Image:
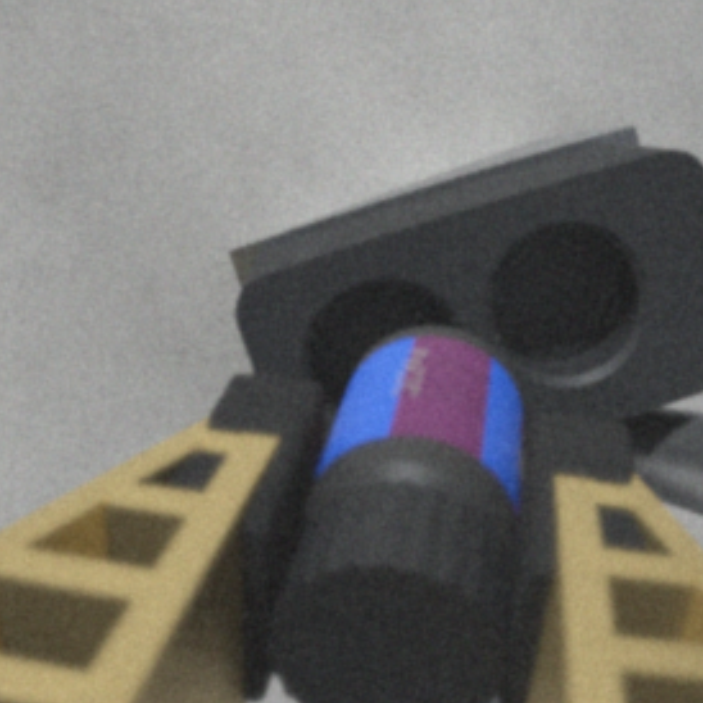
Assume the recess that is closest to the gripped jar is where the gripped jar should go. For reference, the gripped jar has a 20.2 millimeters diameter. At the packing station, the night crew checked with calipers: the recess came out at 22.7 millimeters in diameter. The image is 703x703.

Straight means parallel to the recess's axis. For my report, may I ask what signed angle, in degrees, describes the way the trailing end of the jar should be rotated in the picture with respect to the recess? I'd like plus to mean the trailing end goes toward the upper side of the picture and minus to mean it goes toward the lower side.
+12°
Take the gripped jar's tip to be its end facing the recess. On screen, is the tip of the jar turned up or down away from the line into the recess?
up
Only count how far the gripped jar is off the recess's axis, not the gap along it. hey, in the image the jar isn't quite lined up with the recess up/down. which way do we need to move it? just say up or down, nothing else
down
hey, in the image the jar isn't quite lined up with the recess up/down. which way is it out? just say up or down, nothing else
up
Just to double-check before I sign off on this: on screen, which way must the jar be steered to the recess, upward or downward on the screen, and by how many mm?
Downward, 2.8 mm
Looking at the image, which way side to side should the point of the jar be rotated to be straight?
Left
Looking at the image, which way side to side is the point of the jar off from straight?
Right
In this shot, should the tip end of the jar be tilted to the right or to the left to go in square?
It should be tilted to the left.
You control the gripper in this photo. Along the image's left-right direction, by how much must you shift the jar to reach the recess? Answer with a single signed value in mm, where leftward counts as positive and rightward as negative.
+3.7 mm
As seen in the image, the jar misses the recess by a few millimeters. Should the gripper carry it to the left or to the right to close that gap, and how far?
To the left, 3.7 mm
